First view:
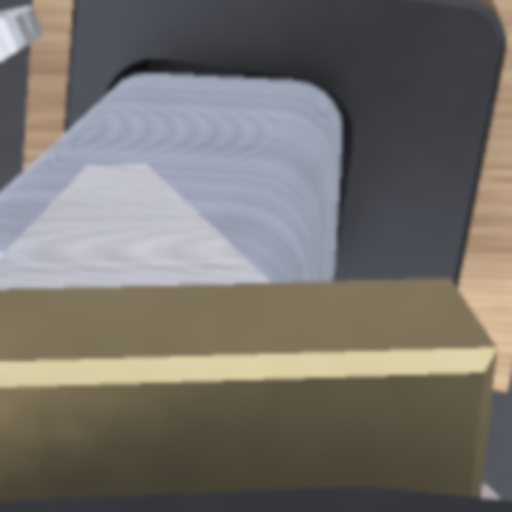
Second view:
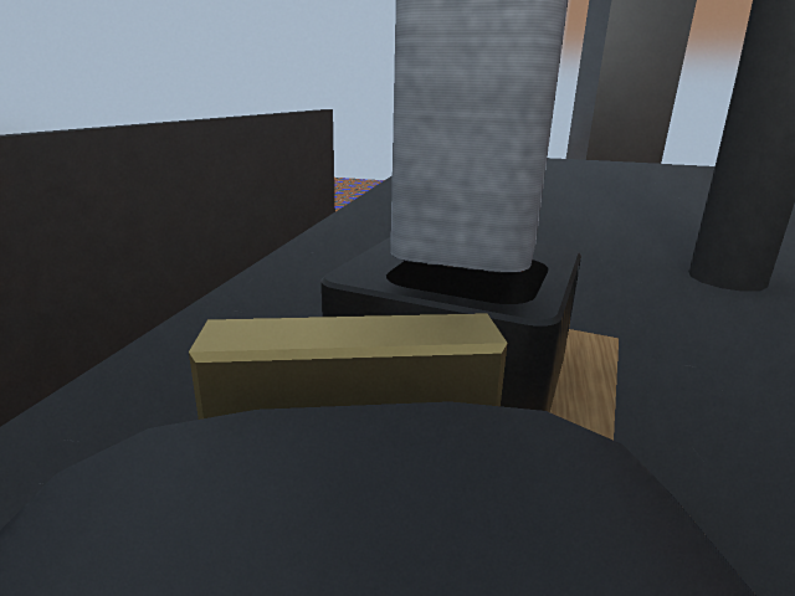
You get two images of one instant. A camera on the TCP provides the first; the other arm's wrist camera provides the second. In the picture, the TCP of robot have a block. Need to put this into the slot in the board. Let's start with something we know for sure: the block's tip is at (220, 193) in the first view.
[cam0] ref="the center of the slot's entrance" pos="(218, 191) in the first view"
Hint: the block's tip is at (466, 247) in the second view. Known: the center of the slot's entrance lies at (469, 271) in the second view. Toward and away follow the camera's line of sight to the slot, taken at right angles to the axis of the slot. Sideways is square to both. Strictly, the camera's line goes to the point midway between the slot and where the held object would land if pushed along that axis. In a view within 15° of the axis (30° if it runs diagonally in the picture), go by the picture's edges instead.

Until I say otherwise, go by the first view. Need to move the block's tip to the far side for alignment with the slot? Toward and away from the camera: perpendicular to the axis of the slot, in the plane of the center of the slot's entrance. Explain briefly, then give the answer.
The first view: tip at (220, 193), slot at (218, 191)
The second view: tip at (466, 247), slot at (469, 271)
Let g be the gap along the axis, d the offset away from the first view's camera, and s the offset to the right in the first view
s ≈ 0.4 mm
In the first view it looks 0.2 mm out along the axis: 0.34 g + 0.94 d = 0.2
In the second view it looks 7.1 mm out along the axis: 0.95 g - 0.18 d + 0.27 s = 7.1
Solving: g = 6.9 mm, d = -2.3 mm
=> Yes
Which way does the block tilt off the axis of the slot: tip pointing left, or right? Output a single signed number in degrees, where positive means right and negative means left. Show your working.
Tip at (220, 193)
10 mm back along its center line: (210, 211)
If it were straight, that would be at (210, 211)
The difference has a component of 0.0 px right
At about 6.23 px/mm, that's 0.0 / 6.23 = 0.0 mm
Its tail end leans asin(0.0 / 10) = 0° that way
=> 0
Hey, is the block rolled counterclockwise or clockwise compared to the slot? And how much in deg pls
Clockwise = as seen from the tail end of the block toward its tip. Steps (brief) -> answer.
Across its tip, its midline runs from (105, 185) to (338, 200)
Matched to the slot, that would run from (105, 174) to (337, 211)
So it's rolled about 6° counterclockwise
=> 6 deg counterclockwise
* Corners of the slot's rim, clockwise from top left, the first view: (107, 49), (362, 88), (324, 324), (87, 284)
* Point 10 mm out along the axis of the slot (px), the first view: (209, 208)
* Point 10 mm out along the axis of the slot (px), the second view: (472, 239)
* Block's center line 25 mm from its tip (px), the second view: (472, 162)
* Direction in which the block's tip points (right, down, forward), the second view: [-0.03, 0.92, 0.38]
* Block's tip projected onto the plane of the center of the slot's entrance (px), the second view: (464, 269)
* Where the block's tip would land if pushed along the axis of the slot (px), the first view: (226, 181)
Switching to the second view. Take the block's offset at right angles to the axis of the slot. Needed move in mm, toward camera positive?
1.6 mm
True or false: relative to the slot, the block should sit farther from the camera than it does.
False
